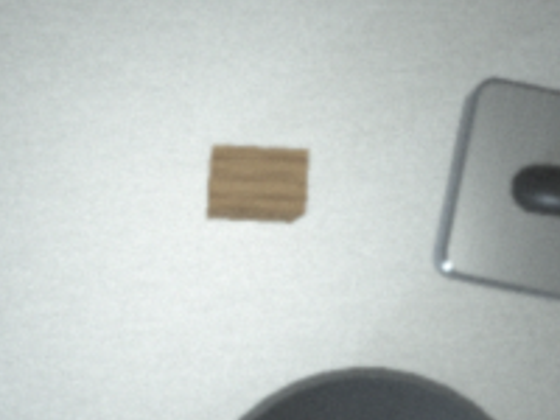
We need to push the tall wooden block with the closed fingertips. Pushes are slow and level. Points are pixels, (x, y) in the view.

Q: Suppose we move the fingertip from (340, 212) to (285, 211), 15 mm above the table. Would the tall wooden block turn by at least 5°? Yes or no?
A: Yes
